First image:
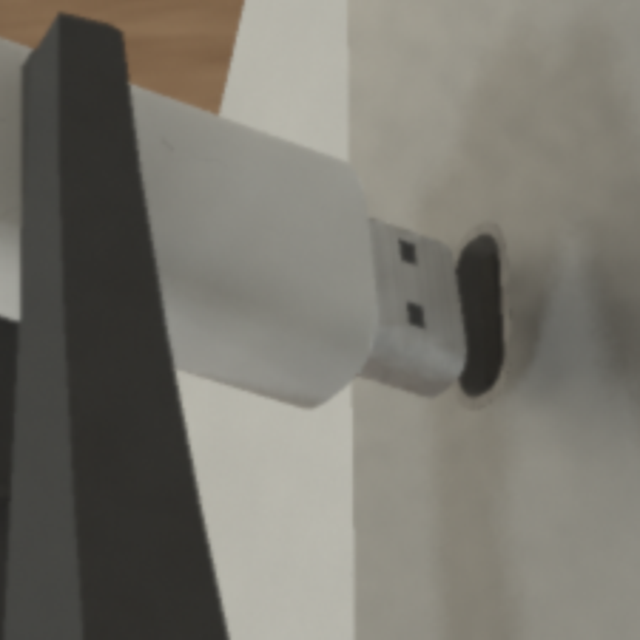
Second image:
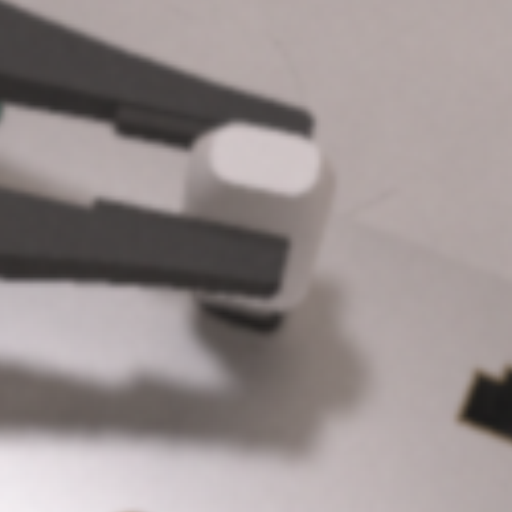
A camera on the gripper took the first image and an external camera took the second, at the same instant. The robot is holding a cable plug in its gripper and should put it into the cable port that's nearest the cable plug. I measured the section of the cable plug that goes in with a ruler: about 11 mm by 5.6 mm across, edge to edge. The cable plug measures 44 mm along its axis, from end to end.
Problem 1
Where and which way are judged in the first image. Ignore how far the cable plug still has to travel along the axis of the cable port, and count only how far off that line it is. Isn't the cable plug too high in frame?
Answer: No
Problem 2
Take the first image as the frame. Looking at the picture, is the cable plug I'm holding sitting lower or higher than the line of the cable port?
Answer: lower
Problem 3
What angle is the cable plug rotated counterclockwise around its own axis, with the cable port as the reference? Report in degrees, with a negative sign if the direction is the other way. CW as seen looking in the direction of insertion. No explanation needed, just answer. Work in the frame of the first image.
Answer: 11
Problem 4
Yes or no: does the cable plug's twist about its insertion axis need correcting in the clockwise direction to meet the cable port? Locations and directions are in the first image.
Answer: Yes
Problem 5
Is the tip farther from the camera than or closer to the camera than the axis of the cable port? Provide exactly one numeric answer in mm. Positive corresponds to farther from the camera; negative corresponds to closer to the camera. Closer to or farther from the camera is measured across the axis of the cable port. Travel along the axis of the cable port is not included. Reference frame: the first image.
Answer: 0
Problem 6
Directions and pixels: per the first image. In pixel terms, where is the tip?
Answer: (437, 319)
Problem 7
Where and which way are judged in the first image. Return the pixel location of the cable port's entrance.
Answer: (479, 314)
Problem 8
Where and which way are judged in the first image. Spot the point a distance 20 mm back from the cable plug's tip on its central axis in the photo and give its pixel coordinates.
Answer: (187, 236)
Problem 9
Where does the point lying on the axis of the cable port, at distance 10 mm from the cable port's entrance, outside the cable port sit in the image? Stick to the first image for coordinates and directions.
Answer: (350, 285)
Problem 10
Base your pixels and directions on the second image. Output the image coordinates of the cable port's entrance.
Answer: (242, 304)
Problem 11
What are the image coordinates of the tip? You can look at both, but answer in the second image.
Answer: (238, 289)
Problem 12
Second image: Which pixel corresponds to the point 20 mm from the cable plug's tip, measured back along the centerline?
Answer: (249, 234)
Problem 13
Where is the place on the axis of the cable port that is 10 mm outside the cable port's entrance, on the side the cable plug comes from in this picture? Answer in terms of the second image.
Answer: (248, 270)
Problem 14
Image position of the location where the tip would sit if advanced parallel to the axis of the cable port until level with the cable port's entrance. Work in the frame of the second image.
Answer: (236, 300)
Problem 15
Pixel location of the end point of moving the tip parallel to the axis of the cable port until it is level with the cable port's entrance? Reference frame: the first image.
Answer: (478, 329)
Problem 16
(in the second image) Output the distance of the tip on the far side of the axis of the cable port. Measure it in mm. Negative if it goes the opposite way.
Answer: 0
